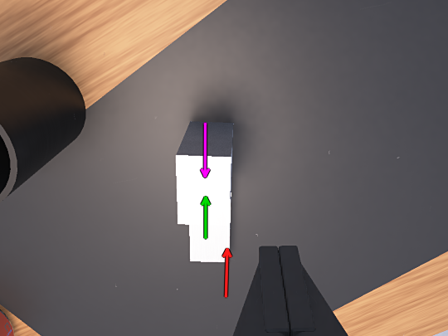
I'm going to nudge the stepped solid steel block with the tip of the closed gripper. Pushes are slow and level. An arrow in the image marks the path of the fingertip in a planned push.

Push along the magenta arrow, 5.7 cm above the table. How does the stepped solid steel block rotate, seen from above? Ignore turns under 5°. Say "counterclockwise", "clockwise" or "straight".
straight
